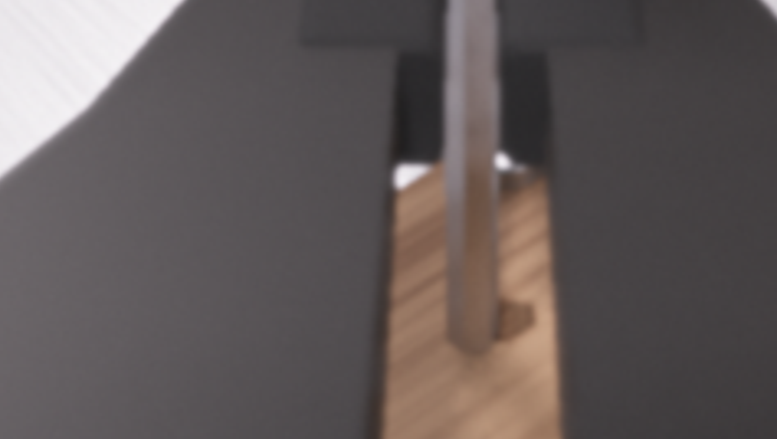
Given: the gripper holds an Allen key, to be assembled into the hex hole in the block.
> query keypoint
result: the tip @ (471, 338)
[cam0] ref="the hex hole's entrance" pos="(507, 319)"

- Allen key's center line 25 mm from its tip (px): (471, 37)
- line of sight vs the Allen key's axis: 49°
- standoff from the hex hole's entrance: 1 mm
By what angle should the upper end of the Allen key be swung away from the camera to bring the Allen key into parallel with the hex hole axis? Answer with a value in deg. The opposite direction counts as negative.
+3
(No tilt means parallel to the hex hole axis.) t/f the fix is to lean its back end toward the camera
false
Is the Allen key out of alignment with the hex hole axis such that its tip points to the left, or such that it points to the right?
left
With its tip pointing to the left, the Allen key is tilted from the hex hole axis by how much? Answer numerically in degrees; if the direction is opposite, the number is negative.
+14
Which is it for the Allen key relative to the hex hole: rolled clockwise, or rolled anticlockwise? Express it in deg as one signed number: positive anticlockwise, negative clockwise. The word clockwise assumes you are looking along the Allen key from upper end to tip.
-19
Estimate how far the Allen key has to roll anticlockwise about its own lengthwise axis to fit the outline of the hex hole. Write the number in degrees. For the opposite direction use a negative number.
+19
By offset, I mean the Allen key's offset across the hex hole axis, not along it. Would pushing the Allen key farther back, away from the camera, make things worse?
No
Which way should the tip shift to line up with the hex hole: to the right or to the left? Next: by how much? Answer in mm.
right, 3 mm
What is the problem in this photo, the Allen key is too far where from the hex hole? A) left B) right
A
